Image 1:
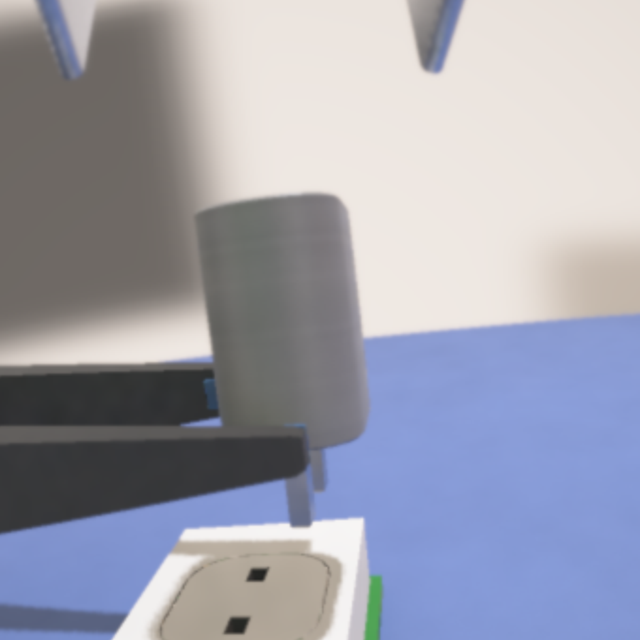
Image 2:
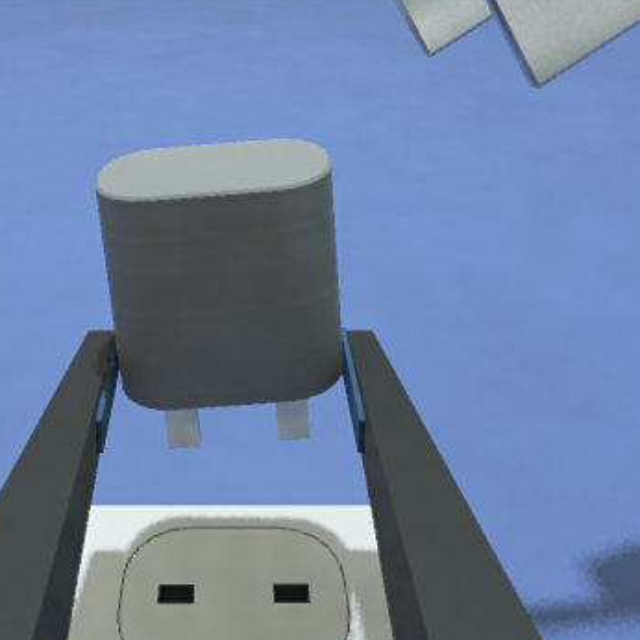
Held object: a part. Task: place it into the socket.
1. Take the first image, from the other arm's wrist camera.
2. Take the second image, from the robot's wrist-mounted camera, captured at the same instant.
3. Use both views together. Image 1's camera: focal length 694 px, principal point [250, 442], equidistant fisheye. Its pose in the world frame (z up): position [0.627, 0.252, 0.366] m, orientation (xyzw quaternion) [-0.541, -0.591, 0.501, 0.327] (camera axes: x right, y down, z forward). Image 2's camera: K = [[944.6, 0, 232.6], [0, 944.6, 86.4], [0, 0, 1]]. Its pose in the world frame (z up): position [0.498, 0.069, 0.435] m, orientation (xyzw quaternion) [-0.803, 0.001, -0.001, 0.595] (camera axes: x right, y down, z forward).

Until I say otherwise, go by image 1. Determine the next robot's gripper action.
Tilt the part's top 2° left and 5° toward the camera, pivoting on its leading end. Move the part 16.2 mm left and 5.1 mm away from the camera. Then slide it straight in.
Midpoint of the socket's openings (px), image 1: [248, 598]
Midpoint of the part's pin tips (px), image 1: [311, 504]
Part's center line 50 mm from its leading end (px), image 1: [282, 253]
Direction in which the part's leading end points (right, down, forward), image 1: [0.12, 0.97, 0.21]
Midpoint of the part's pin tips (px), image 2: [239, 438]
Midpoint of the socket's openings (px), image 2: [233, 593]
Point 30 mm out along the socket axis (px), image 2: [234, 461]
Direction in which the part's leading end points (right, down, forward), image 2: [0.09, 0.96, 0.28]
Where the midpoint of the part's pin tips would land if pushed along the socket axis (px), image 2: [239, 527]
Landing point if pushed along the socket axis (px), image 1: [323, 598]
